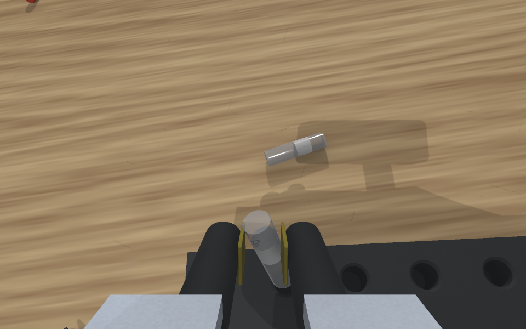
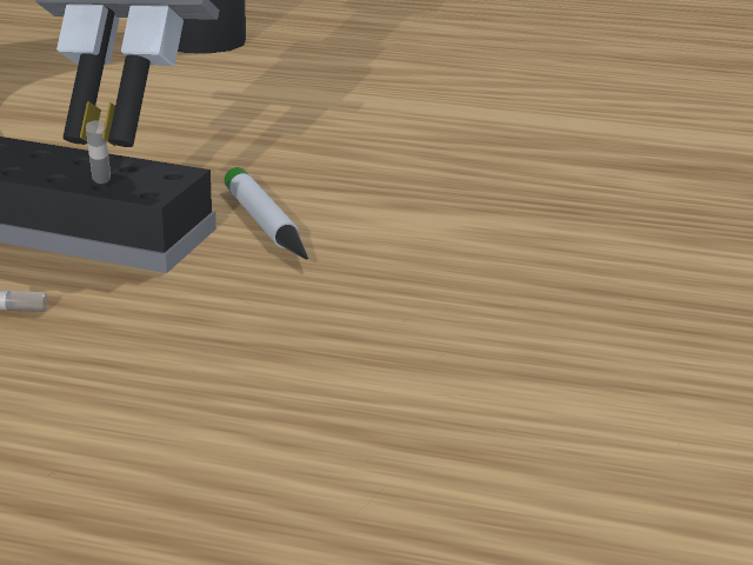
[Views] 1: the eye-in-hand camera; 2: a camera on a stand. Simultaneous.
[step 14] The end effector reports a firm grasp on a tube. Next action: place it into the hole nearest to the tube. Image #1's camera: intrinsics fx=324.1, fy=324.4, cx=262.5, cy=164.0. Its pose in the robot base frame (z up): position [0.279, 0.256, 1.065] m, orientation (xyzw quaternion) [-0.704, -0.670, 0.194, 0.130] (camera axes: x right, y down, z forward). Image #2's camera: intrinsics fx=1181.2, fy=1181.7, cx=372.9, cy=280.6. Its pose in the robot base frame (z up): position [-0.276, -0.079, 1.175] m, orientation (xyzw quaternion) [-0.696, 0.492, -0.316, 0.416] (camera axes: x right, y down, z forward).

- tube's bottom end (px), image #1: [283, 277]
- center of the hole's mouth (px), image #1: [285, 281]
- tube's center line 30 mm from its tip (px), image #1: [263, 236]
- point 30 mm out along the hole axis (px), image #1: [282, 270]
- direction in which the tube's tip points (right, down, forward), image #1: [0.29, 0.72, 0.64]
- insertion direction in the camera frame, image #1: [0.10, 0.44, 0.89]
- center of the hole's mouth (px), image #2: [102, 186]
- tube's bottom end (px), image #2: [101, 177]
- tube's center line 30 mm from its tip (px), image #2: [96, 138]
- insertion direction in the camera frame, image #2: [-0.03, 0.89, 0.45]
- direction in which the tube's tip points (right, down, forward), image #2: [-0.09, 0.63, 0.77]
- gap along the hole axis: 5.6 mm
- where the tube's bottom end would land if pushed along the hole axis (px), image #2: [102, 186]
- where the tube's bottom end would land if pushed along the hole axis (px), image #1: [284, 279]
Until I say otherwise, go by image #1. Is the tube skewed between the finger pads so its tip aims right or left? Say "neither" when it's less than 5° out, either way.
right
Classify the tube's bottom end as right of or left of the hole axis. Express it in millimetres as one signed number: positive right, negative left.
-0.6
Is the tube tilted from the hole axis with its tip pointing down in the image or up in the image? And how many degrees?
down, 21°
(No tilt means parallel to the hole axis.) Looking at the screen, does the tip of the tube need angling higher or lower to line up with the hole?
Higher
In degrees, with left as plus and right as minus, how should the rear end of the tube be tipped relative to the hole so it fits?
-11°
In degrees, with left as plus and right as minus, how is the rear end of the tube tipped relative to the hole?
+11°
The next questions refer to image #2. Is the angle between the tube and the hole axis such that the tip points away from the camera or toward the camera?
away
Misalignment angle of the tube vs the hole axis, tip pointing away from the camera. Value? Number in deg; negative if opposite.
24
